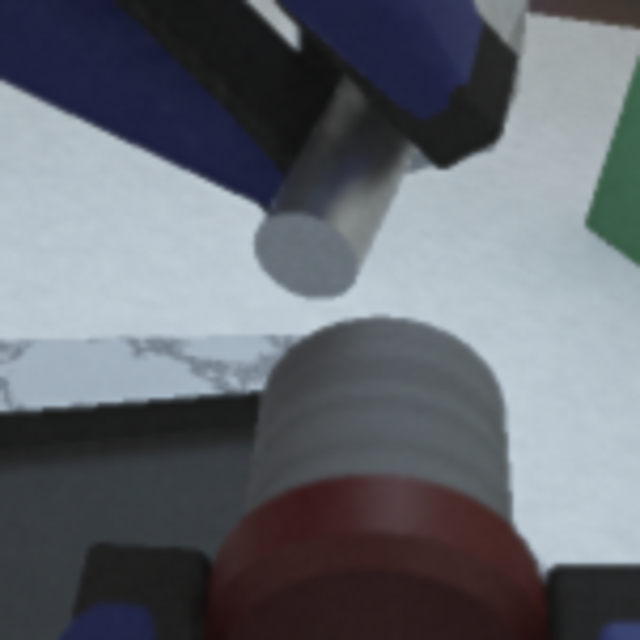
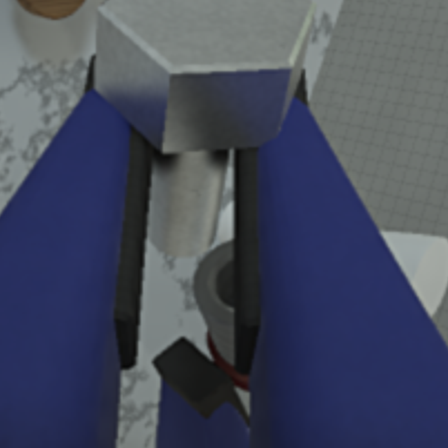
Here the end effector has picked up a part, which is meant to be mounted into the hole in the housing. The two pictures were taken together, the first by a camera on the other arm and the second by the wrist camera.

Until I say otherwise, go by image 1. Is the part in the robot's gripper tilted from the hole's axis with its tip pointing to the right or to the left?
left

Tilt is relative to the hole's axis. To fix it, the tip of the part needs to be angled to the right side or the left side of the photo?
It needs to be angled to the right side.

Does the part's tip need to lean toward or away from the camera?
It needs to lean toward the camera.

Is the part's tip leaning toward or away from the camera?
It's leaning away from the camera.
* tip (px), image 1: (305, 257)
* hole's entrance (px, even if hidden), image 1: (383, 413)
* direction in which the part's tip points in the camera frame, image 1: [-0.21, 0.62, -0.75]
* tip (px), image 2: (181, 230)
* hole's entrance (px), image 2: (247, 278)
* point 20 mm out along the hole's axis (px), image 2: (221, 201)
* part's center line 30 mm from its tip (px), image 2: (204, 54)
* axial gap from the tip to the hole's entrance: 20 mm
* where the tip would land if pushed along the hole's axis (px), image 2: (212, 305)
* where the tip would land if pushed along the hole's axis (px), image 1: (285, 413)

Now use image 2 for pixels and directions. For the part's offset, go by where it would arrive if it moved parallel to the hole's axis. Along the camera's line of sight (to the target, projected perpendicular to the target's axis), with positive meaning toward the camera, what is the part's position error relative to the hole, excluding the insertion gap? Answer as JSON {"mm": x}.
{"mm": 3}

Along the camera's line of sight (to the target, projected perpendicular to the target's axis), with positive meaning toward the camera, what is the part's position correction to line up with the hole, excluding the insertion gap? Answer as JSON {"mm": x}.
{"mm": -3}

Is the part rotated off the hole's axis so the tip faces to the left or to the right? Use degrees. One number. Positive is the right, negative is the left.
-17
